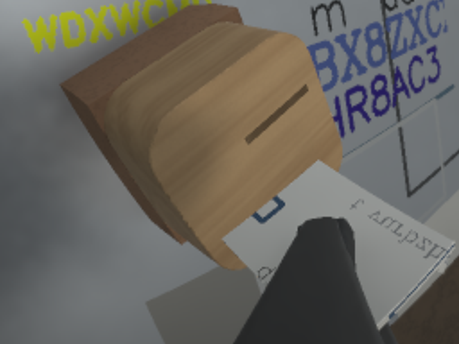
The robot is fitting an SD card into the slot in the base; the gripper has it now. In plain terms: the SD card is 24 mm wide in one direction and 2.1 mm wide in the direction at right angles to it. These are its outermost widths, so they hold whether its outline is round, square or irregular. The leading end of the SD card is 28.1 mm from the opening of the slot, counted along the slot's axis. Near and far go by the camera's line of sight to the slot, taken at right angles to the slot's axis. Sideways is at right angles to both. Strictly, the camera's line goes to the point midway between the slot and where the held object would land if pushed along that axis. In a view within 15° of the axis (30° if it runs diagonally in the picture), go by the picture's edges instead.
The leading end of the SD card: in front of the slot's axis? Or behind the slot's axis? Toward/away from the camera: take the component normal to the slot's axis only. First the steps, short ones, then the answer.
Leading end at (272, 201), slot at (278, 113)
Gap along the axis ≈ 28.1 mm
Pushed straight in, it lands at (188, 155)
Its miss has a component of 64.5 px toward the viewer
Scale that way ≈ 3.05 px/mm
Offset = 64.5 / 3.05 = 21.1 mm
So: in front

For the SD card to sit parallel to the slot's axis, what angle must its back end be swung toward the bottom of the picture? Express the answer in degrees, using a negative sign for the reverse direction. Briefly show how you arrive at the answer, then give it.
Leading end at (272, 201)
30 mm back along its center line: (394, 294)
If it were straight, that would be at (413, 262)
The difference has a component of 35.7 px toward the bottom of the picture
At about 6.29 px/mm, that's 35.7 / 6.29 = 5.7 mm
Its back end leans asin(5.7 / 30) = 11° that way, so its leading end points toward the top of the picture
So: -11

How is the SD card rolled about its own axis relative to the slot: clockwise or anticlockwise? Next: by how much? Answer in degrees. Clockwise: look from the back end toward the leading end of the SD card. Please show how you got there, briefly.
Across its leading end, its midline runs from (223, 241) to (319, 162)
Matched to the slot, that would run from (221, 238) to (320, 165)
So it's rolled about 4° anticlockwise
So: 4° anticlockwise
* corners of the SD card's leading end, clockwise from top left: (220, 238), (317, 159), (320, 165), (225, 243)
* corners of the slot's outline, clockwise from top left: (244, 138), (306, 83), (308, 90), (248, 145)
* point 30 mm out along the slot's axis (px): (372, 142)
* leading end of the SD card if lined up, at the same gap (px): (365, 140)
